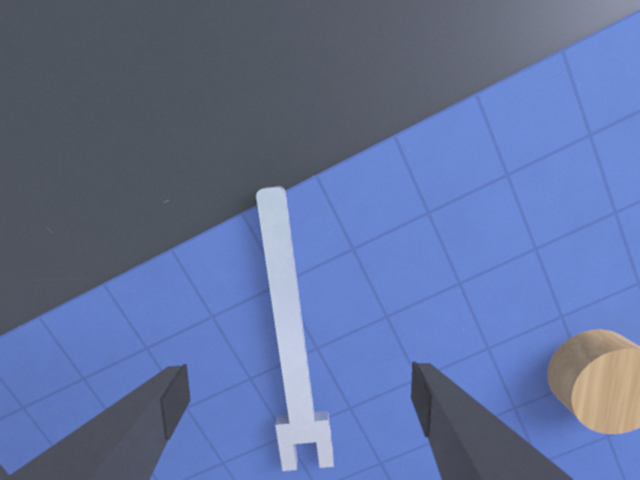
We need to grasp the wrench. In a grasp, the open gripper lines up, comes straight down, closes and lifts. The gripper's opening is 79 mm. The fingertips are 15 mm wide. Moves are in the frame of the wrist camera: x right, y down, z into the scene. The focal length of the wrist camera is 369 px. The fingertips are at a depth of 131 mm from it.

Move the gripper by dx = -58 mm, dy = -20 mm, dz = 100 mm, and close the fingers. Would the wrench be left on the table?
Yes.
